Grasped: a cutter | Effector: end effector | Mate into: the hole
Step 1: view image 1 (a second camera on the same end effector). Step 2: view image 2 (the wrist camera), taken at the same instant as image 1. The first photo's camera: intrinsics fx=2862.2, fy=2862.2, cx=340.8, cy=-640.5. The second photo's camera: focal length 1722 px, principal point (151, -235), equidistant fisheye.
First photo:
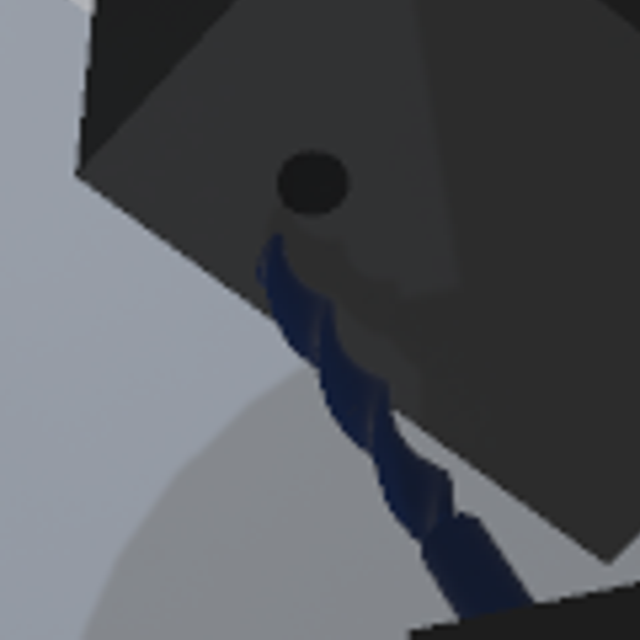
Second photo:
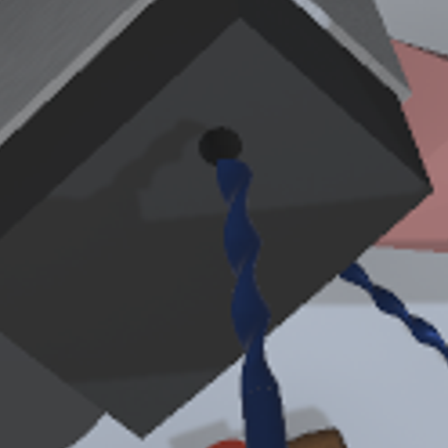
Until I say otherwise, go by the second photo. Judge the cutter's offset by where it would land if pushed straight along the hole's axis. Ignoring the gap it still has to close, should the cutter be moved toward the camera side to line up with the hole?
No
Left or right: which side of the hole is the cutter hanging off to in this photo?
right
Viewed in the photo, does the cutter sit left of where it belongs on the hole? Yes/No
No
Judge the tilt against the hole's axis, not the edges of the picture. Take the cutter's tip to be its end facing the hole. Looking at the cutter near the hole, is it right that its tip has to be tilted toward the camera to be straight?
No
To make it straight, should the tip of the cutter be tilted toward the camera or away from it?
The tip should be tilted 18° away from the camera.
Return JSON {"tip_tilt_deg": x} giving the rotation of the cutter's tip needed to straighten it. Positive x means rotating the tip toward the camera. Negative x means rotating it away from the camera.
{"tip_tilt_deg": -18}
